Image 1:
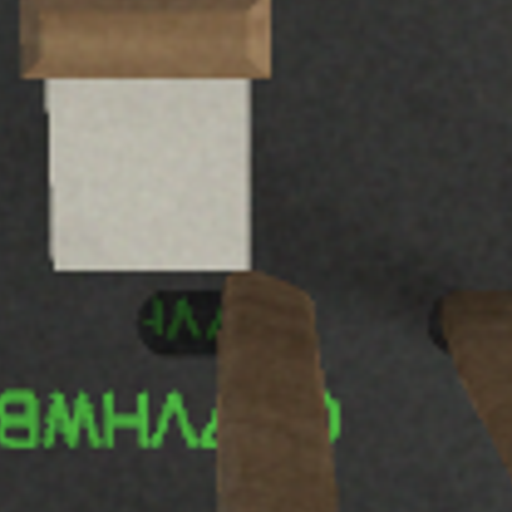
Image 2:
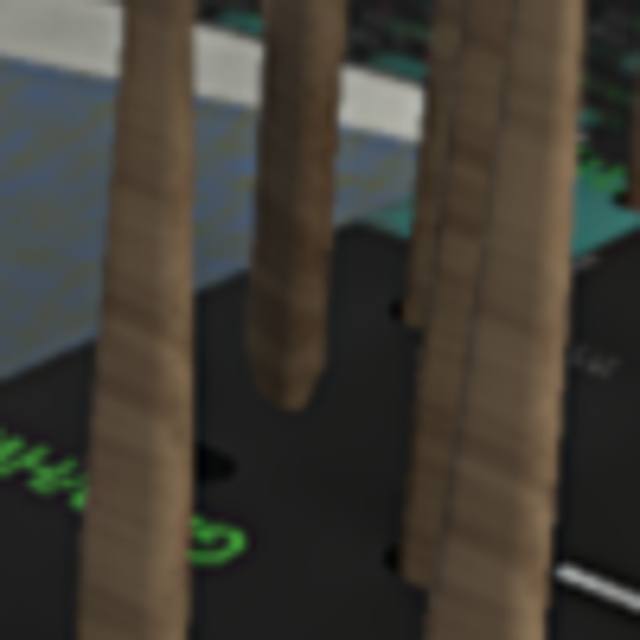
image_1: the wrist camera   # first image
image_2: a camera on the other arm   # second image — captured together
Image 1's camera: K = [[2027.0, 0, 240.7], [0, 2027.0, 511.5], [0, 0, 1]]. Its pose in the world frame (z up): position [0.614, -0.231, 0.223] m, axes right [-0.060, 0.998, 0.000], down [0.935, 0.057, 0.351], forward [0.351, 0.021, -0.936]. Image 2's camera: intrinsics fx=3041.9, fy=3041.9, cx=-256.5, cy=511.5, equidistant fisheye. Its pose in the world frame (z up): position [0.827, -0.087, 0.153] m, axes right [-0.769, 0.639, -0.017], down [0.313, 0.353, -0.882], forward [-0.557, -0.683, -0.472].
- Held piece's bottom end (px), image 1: [266, 288]
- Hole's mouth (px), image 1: [195, 323]
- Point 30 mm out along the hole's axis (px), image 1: [187, 424]
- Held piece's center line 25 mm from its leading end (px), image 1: [270, 368]
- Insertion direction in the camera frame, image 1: [0.00, -0.35, 0.94]
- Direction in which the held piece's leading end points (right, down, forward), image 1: [0.00, -0.35, 0.94]
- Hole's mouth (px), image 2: [176, 456]
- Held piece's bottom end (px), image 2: [280, 398]
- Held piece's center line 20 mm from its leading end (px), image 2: [295, 163]
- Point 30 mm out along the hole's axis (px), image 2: [193, 105]
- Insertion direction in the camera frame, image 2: [0.02, 0.88, 0.47]
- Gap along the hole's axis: 5.8 mm
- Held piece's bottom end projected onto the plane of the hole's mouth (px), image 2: [276, 463]
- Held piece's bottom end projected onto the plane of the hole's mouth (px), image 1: [266, 272]

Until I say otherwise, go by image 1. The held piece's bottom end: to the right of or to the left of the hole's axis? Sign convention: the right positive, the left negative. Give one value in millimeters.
6.5

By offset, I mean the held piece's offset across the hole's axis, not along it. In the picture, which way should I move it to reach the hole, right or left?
left

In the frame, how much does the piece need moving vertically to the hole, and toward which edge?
4.8 mm, toward the bottom edge

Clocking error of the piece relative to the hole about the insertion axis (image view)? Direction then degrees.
CW 20 deg

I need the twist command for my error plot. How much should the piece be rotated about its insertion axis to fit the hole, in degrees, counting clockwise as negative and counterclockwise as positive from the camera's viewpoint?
20°
